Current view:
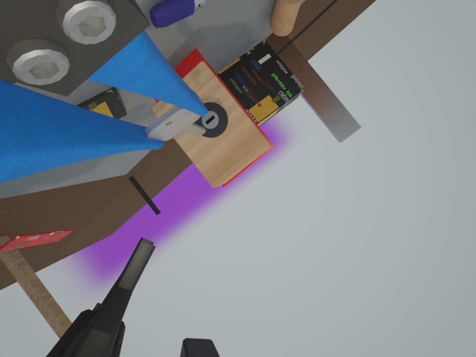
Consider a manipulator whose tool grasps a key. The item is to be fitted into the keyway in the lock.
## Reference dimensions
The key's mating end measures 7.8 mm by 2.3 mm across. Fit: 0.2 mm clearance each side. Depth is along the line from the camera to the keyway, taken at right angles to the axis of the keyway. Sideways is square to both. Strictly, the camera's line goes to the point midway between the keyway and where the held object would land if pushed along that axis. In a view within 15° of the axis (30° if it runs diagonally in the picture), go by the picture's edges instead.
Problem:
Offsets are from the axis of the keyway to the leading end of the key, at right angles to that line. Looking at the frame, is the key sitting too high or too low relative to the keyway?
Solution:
Too low
